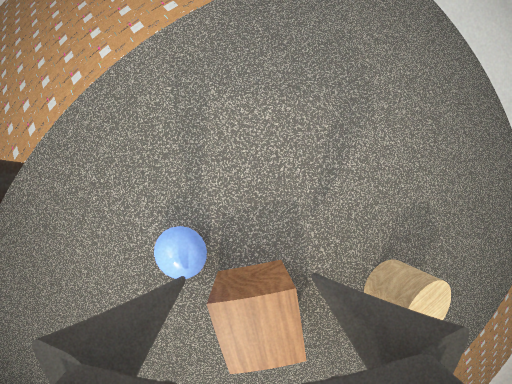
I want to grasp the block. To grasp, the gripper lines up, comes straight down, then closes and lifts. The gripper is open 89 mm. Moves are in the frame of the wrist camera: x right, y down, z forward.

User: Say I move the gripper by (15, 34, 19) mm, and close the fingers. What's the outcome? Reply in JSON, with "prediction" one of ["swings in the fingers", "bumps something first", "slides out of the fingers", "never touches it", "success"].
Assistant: {"prediction": "success"}

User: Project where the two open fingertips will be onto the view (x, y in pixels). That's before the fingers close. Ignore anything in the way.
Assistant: (213, 309) and (321, 304)
